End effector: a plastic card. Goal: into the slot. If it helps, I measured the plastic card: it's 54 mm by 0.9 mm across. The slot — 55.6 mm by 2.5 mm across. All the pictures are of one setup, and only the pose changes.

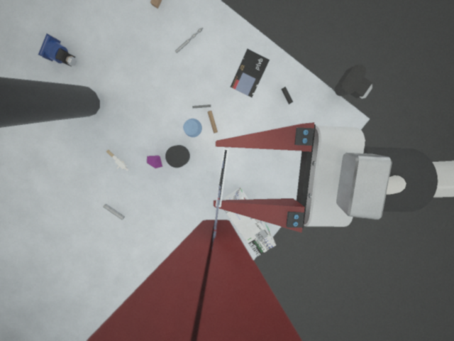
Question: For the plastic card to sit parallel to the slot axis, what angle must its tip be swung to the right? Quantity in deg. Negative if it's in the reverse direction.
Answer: 0

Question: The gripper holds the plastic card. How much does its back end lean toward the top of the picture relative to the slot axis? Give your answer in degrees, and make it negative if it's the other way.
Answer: 0

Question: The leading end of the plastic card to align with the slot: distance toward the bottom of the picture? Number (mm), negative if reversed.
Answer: -6.9

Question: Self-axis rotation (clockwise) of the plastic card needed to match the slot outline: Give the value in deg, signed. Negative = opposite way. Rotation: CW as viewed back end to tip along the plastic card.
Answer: 2

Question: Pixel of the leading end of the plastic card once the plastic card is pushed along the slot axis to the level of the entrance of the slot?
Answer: (220, 185)

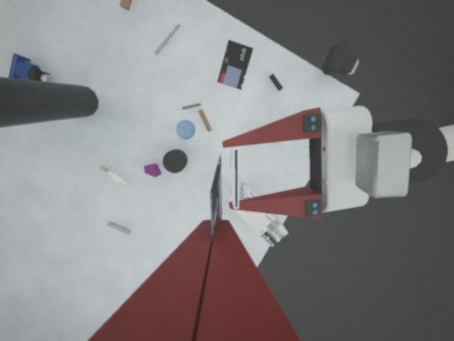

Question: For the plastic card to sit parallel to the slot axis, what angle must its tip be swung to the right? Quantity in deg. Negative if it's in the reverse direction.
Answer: -5

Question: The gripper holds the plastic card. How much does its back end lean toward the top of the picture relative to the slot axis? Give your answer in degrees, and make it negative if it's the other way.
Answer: -5

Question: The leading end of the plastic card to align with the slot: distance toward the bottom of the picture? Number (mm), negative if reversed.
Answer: -0.1

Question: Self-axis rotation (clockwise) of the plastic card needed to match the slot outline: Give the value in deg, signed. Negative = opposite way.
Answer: 0

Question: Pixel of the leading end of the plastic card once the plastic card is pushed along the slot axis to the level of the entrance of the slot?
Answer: (220, 179)

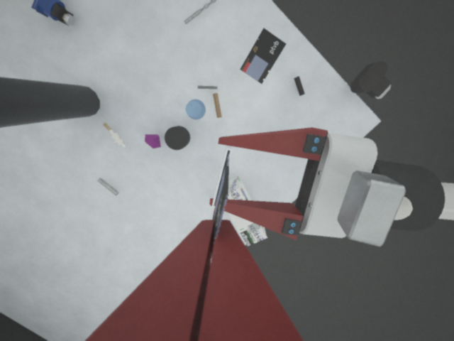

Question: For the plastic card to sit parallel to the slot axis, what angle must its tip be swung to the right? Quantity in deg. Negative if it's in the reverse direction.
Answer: 0

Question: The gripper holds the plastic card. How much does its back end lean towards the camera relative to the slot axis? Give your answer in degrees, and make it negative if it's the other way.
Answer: 0

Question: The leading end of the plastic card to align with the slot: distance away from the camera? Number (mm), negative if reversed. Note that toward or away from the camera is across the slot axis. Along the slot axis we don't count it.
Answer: 0.0

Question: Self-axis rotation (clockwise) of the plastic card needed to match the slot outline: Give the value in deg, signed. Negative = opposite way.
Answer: 0

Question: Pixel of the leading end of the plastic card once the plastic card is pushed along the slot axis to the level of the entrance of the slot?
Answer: (221, 179)

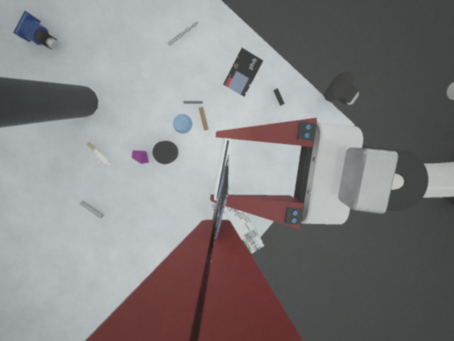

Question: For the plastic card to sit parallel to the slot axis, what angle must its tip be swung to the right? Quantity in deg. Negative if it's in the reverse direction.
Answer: -6

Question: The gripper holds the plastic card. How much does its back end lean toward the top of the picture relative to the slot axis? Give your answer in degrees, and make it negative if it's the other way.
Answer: -7

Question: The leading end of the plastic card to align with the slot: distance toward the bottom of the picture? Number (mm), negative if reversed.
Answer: -9.9

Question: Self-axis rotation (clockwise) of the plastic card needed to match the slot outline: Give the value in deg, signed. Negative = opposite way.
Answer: -3

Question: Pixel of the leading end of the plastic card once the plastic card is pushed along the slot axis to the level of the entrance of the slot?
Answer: (220, 180)

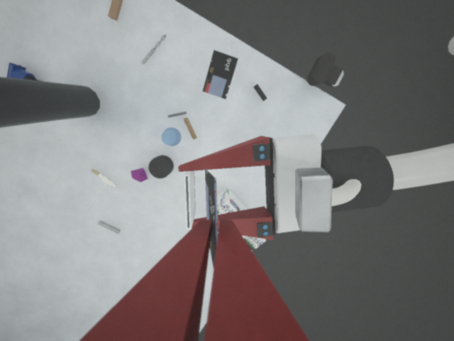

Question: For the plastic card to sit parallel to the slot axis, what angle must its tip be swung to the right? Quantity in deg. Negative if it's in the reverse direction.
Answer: 4

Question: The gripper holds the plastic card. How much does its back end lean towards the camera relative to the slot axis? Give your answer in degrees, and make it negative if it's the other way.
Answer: 12

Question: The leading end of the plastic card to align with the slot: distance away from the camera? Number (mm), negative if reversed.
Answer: 20.5

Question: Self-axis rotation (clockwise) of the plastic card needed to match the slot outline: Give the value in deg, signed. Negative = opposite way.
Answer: 1

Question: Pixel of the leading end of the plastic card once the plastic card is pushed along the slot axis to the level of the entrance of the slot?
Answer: (208, 189)

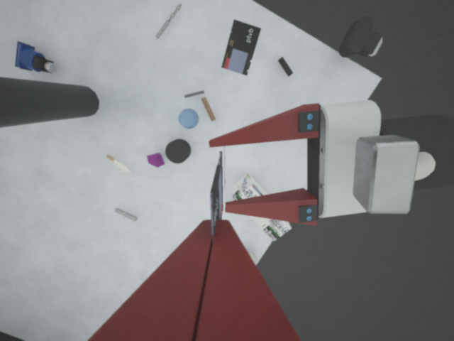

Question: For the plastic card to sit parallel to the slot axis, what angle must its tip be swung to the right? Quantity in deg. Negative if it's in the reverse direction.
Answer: 0

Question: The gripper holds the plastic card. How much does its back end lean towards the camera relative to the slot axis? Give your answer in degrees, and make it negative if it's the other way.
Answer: 0

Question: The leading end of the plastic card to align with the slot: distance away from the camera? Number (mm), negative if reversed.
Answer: 0.0

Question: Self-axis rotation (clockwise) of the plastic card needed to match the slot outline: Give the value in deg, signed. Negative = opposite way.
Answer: 0

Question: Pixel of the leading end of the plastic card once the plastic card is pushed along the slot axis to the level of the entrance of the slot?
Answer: (221, 182)

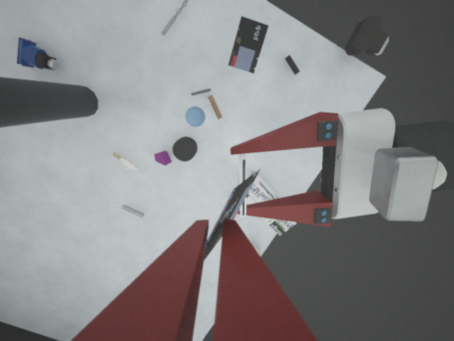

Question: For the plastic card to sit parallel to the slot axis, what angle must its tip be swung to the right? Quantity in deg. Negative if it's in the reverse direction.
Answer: -14

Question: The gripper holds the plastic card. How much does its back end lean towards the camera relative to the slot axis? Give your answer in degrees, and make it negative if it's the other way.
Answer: 15

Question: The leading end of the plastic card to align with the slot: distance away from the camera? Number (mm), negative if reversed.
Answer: -0.6

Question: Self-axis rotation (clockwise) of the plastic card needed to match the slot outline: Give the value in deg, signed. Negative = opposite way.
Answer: -26

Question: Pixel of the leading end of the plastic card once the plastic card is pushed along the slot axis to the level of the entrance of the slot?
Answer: (243, 189)
